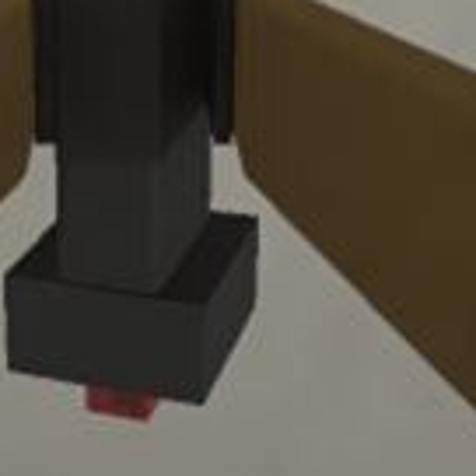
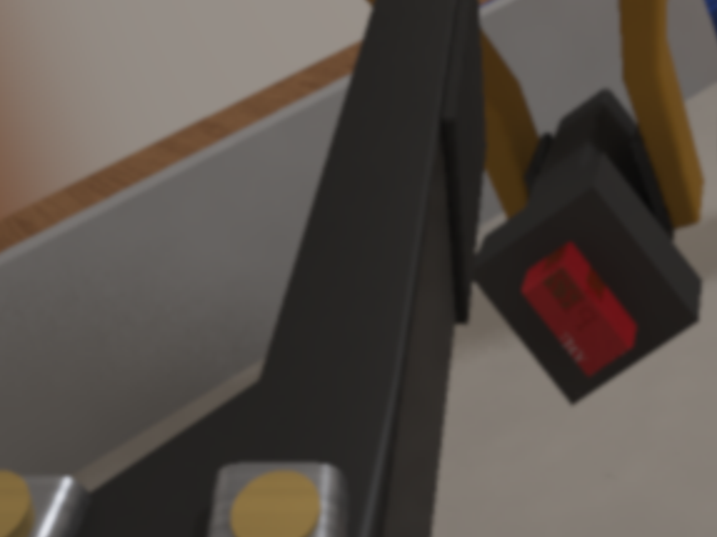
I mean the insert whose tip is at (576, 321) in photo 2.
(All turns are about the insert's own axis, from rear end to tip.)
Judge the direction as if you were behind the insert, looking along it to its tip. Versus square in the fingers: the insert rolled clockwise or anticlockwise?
Clockwise

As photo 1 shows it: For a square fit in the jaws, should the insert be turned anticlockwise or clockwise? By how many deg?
Anticlockwise, 19 degrees

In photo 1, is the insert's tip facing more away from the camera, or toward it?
Away
